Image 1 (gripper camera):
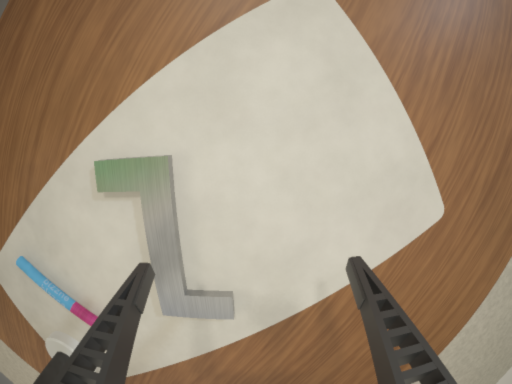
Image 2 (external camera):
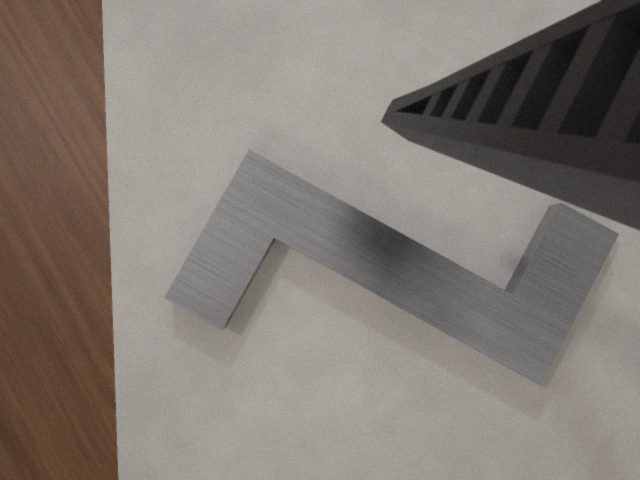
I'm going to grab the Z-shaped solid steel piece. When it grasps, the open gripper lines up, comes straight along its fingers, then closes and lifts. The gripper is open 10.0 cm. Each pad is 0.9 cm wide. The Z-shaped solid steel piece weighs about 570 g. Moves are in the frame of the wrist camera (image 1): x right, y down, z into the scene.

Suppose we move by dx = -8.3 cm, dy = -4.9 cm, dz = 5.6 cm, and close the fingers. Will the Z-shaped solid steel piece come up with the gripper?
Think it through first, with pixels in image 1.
Open fingertips: (89, 181) and (203, 173)
Their height above the table: 3.0 cm
Way in: clear.
Between the pads: nothing. They close 1.9 cm short of it.
Answer: No
